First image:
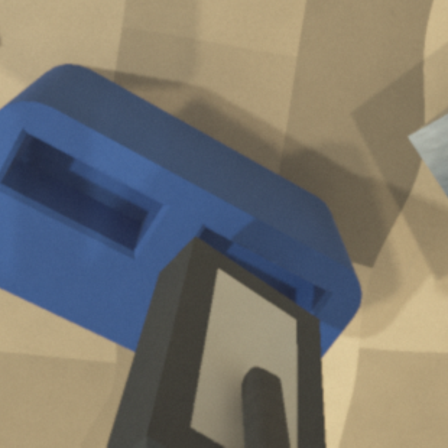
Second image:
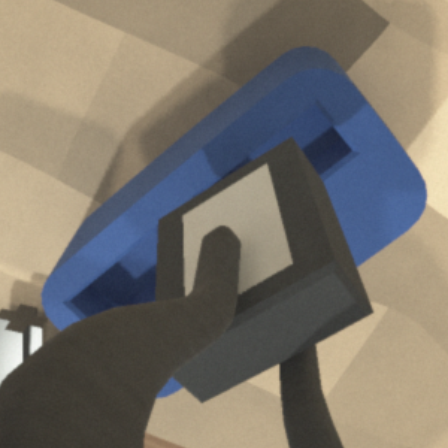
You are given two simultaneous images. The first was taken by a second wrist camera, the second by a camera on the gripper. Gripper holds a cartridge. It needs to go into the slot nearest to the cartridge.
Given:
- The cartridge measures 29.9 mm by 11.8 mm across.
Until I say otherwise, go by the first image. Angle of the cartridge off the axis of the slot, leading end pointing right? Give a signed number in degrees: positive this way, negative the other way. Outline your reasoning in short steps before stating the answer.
Leading end at (240, 292)
20 mm back along its center line: (229, 384)
If it were straight, that would be at (245, 369)
The difference has a component of 16.9 px left
At about 6.25 px/mm, that's 16.9 / 6.25 = 2.7 mm
Its tail end leans asin(2.7 / 20) = 8° that way, so its leading end points right
So: +8
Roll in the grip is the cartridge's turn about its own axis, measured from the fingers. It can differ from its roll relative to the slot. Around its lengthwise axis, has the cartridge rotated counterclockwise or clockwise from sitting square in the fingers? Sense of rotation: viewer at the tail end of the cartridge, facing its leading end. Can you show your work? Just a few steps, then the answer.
Across its leading end, its midline runs from (181, 253) to (295, 328)
Square in the fingers, that would run from (179, 256) to (298, 326)
So it's rolled about 4° clockwise
So: Clockwise
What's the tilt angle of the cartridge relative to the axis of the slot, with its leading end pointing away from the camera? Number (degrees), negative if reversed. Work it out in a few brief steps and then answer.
Leading end at (240, 292)
20 mm back along its center line: (229, 384)
If it were straight, that would be at (245, 369)
The difference has a component of 15.3 px farther from the camera
At about 5.11 px/mm, that's 15.3 / 5.11 = 3.0 mm
Its tail end leans asin(3.0 / 20) = 9° that way, so its leading end points closer to the camera
So: -9
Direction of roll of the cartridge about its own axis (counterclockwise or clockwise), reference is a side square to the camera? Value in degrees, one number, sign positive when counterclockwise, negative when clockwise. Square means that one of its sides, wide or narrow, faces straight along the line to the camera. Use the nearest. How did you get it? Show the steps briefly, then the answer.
Across its leading end, its midline runs from (181, 253) to (295, 328)
Square to the camera, that would run from (168, 282) to (312, 302)
So it's rolled about 33° clockwise
So: -33
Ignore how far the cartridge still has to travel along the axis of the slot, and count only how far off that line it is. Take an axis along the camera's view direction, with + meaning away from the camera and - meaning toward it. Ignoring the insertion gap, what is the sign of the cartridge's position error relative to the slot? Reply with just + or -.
-
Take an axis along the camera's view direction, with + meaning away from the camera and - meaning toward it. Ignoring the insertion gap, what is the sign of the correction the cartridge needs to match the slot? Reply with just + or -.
+
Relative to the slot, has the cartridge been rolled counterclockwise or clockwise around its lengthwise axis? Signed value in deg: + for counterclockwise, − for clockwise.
-7
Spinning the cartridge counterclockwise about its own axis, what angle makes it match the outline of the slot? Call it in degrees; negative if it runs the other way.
+7
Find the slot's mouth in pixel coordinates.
(252, 284)
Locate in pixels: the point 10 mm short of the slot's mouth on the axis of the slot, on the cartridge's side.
(254, 314)
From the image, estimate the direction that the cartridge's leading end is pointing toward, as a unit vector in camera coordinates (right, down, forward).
[0.10, -0.43, 0.90]
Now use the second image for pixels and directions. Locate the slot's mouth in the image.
(275, 174)
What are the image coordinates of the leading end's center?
(240, 198)
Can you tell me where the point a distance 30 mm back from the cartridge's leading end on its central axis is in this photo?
(256, 299)
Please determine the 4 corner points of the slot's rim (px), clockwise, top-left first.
(198, 197), (315, 105), (353, 152), (238, 240)
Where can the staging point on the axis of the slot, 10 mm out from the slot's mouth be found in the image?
(276, 191)
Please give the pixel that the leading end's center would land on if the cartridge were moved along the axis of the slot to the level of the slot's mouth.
(241, 178)
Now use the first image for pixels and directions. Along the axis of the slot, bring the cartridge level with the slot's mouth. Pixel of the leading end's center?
(238, 259)
